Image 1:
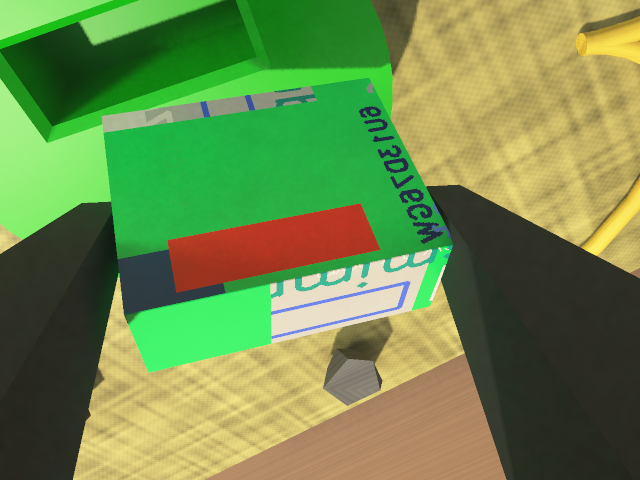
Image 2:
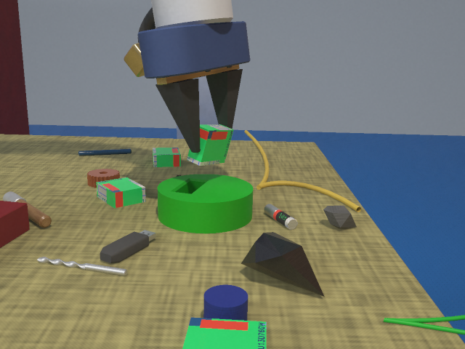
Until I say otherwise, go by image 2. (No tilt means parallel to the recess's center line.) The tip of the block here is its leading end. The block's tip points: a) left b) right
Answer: a

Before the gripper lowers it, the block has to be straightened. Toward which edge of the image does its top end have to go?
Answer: Left

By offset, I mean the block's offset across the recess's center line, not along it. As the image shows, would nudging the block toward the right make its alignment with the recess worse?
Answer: Yes

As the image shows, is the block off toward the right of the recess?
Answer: Yes

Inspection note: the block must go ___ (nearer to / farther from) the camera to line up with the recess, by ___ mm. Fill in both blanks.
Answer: Nearer to, 12.1 mm

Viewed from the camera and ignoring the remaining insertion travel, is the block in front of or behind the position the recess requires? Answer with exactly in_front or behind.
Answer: behind

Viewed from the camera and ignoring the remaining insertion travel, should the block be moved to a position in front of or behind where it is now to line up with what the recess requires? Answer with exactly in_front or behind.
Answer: in_front
